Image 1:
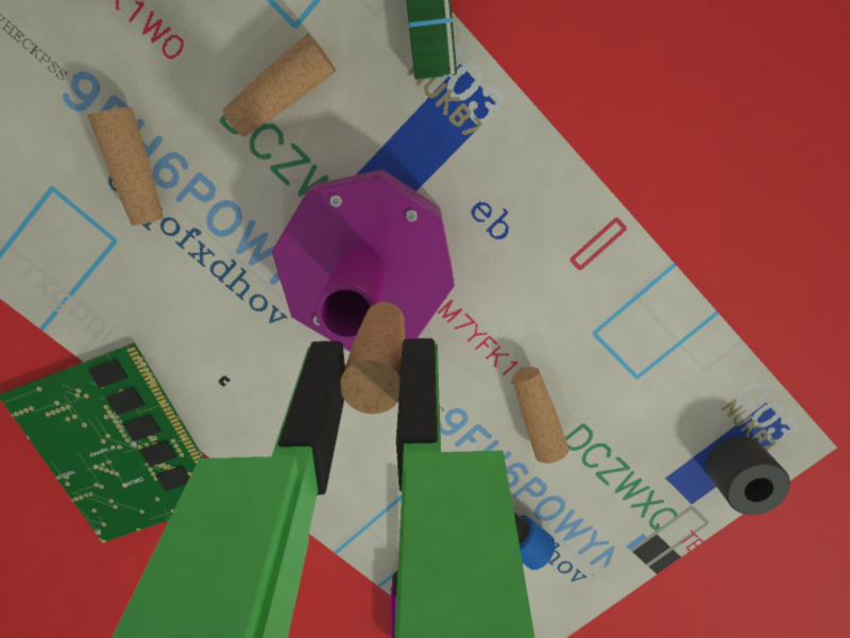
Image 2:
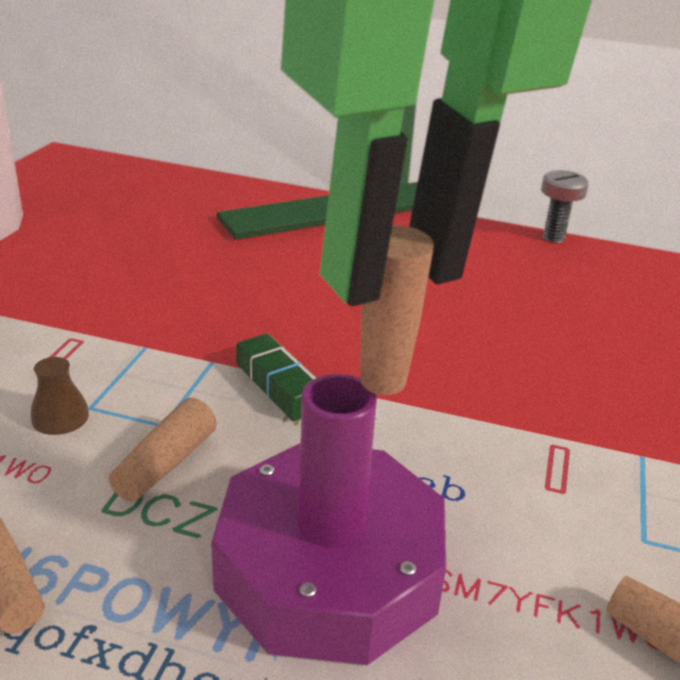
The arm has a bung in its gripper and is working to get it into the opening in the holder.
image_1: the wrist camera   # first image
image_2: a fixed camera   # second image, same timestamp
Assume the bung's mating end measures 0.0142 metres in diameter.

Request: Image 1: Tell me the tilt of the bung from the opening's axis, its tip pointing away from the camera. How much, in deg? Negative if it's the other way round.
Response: -4
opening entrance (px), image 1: (346, 313)
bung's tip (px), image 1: (384, 319)
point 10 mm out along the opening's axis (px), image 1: (342, 325)
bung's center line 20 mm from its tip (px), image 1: (378, 350)
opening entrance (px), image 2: (339, 394)
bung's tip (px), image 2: (383, 380)
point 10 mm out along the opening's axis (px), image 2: (341, 361)
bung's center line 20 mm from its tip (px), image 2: (390, 315)
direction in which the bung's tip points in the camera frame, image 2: [-0.06, 0.80, 0.59]
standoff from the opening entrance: 1.9 mm
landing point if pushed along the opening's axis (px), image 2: (382, 386)
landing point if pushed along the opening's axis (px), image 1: (385, 317)
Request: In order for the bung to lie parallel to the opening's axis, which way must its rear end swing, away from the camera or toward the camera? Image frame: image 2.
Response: away
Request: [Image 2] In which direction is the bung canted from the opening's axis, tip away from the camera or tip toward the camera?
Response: away
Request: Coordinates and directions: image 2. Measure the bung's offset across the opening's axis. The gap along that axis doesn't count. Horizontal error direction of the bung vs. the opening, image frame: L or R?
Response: R
